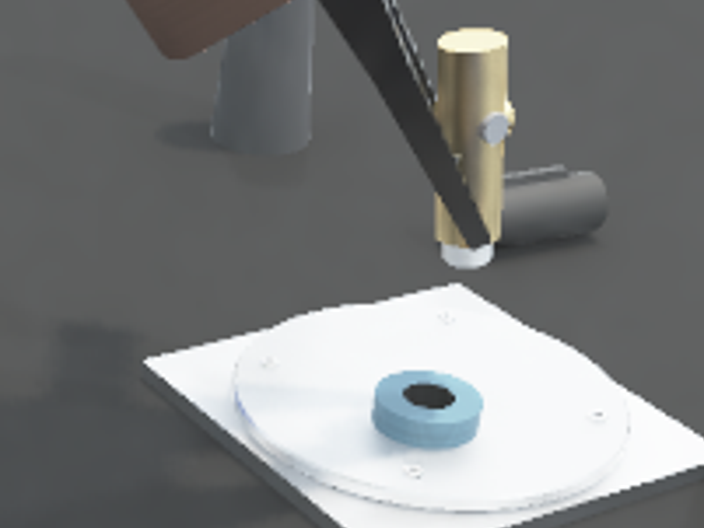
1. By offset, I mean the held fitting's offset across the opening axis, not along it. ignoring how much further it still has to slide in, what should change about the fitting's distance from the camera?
make it closer
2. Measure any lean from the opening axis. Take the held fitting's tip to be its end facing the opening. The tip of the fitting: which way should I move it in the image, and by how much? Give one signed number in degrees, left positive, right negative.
8°
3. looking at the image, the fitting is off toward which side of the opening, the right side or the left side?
the right side
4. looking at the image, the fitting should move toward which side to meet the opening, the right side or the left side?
the left side
